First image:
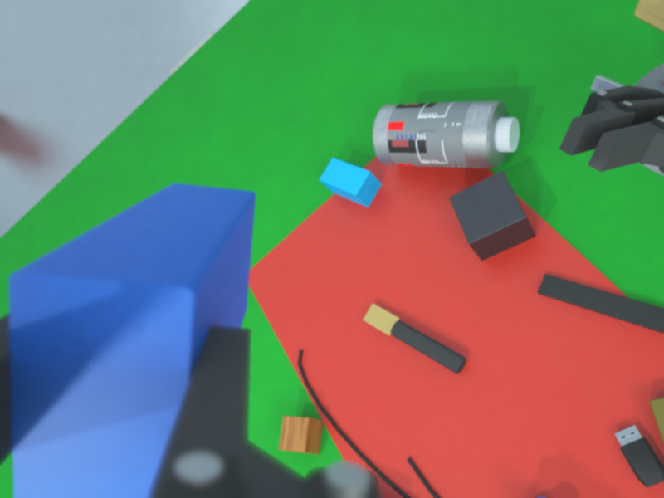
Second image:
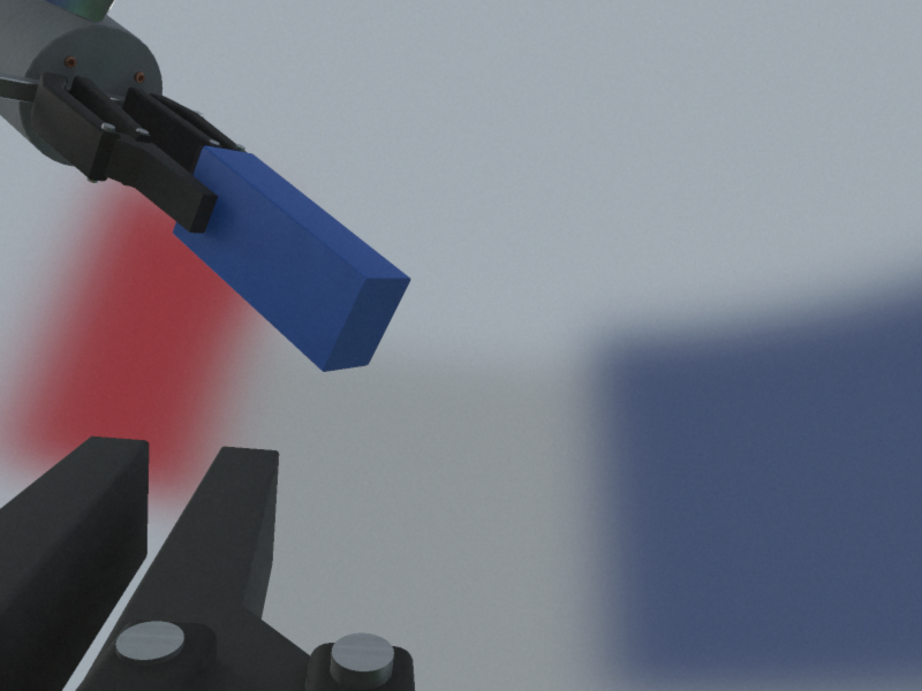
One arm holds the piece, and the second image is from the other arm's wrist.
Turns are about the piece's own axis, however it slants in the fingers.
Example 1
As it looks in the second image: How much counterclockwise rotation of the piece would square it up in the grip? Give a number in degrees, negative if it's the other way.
0
